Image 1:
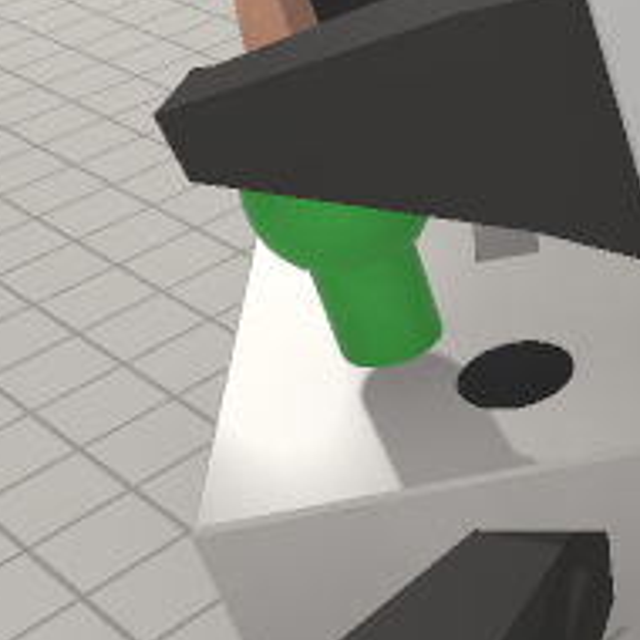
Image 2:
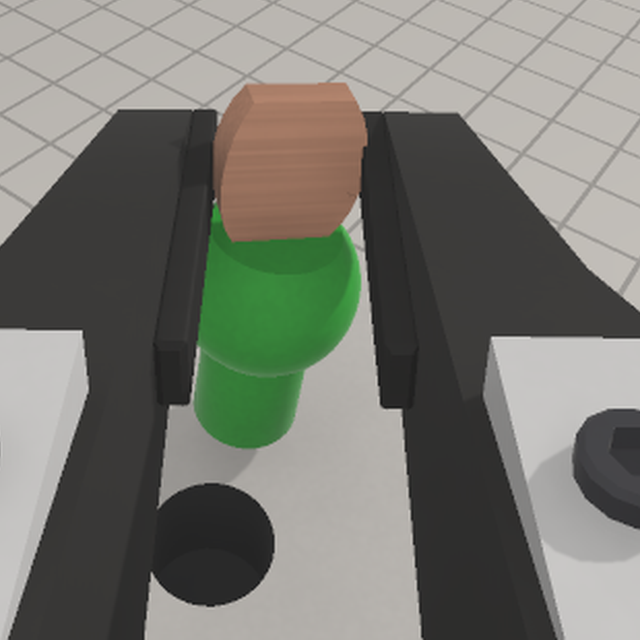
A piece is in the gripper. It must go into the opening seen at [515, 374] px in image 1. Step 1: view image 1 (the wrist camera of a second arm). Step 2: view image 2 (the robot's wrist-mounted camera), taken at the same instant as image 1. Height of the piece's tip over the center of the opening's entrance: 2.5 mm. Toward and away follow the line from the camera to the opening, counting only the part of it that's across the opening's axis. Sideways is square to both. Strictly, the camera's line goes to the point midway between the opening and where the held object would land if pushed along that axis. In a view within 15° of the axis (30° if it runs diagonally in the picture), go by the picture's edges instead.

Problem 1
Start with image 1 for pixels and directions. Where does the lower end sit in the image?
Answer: (393, 342)
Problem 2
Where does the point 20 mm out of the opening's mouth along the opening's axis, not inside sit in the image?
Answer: (471, 202)
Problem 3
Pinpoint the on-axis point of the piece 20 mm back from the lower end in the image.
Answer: (329, 163)
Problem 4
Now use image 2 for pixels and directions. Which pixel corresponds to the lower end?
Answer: (244, 408)
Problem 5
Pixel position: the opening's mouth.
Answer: (210, 541)
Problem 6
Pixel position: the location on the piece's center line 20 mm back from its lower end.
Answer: (270, 260)
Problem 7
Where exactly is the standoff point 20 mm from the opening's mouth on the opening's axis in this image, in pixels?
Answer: (215, 404)
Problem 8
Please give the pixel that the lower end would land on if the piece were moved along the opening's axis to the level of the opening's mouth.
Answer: (243, 423)
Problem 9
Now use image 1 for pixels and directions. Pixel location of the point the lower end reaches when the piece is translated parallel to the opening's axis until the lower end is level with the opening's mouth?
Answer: (399, 361)
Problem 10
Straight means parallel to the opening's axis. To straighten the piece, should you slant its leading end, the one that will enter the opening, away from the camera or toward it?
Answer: away
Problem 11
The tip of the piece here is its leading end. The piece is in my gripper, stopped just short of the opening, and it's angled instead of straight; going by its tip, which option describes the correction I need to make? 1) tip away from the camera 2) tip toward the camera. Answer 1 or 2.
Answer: 1
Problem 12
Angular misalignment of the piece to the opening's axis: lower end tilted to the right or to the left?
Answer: right
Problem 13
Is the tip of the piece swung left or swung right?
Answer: It's swung right.
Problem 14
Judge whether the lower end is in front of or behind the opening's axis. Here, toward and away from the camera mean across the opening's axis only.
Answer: behind
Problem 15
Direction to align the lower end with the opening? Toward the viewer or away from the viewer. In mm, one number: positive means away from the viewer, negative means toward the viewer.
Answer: -7.8
